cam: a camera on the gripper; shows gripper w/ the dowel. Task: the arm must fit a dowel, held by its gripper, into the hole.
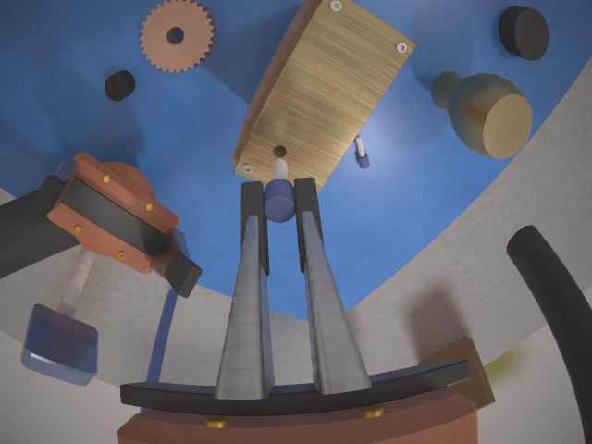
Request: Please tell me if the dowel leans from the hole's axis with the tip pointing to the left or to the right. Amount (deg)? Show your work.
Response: Tip at [280, 164]
30 mm back along its center line: [279, 208]
If it were straight, that would be at [281, 209]
The difference has a component of 1.7 px to the left
At about 3.22 px/mm, that's 1.7 / 3.22 = 0.5 mm
Its back end leans asin(0.5 / 30) = 1° that way, so its tip points to the right
=> 1° right

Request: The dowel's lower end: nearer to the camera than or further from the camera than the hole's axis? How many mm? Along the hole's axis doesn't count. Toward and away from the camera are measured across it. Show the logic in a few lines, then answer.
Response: Tip at [280, 164], hole at [279, 151]
Gap along the axis ≈ 15.2 mm
Pushed straight in, it lands at [280, 148]
Its miss has a component of 3.2 px nearer to the camera
Scale that way ≈ 2.02 px/mm
Offset = 3.2 / 2.02 = 1.6 mm
=> 1.6 mm nearer

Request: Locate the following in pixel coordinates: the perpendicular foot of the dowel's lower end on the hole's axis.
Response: [280, 167]
